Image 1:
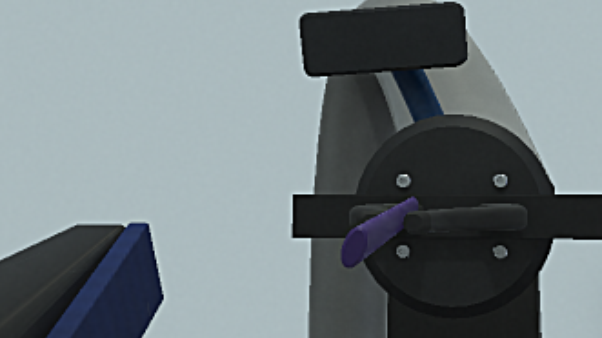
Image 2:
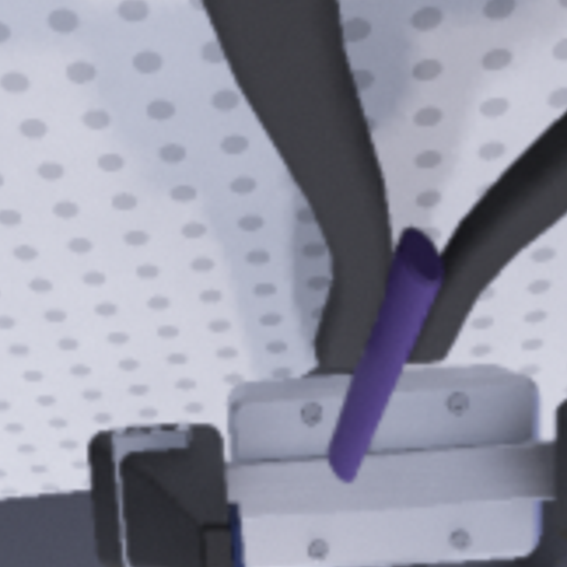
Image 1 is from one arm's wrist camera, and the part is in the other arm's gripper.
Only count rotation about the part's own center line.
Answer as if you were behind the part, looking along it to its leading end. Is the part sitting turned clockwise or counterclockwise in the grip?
counterclockwise

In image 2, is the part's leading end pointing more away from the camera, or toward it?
away
